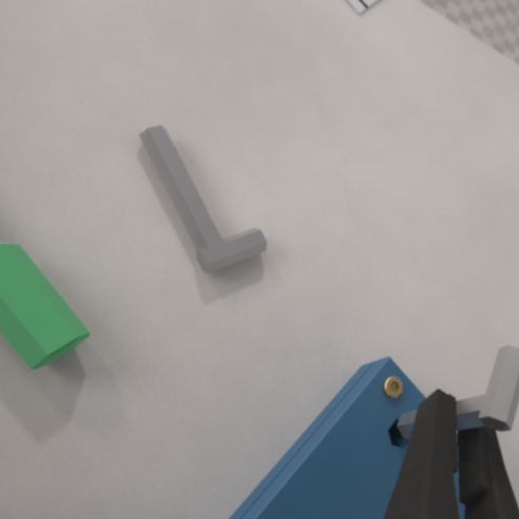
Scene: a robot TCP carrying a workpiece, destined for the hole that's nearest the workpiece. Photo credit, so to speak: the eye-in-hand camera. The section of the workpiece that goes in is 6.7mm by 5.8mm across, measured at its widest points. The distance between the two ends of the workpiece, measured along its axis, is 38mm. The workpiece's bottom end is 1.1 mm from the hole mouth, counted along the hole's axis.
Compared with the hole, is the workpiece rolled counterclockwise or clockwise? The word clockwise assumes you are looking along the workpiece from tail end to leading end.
counterclockwise

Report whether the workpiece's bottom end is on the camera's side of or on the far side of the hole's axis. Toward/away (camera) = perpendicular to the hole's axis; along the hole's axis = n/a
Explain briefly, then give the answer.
Leading end at x=408, y=425, hole at x=400, y=433
Gap along the axis ≈ 1.1 mm
Pushed straight in, it lands at x=405, y=425
Its miss has a component of 6.4 px away from the camera
Scale that way ≈ 3.55 px/mm
Offset = 6.4 / 3.55 = 1.8 mm
Answer: far side

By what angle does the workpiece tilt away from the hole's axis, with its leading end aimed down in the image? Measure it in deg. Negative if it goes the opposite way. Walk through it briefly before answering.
Leading end at x=408, y=425
30 mm back along its center line: x=484, y=410
If it were straight, that would be at x=486, y=413
The difference has a component of 2.5 px up in the image
At about 5.22 px/mm, that's 2.5 / 5.22 = 0.5 mm
Its tail end leans asin(0.5 / 30) = 1° that way, so its leading end points down in the image
Answer: 1

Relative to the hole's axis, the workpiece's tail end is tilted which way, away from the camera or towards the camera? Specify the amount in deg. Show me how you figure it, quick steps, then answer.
If it were straight, the workpiece would be seen about 32° from end-on
It's seen about 31° from end-on
Its tail end leans 32 - 31 = 1° towards the camera, so its leading end points away from the camera
Answer: towards, 1°

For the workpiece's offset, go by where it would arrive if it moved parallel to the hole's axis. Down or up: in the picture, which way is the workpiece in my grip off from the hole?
up

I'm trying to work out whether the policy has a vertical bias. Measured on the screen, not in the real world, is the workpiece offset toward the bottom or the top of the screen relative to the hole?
Top
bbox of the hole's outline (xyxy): [388, 419, 411, 448]
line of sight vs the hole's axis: 31°
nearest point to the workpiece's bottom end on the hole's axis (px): x=402, y=433
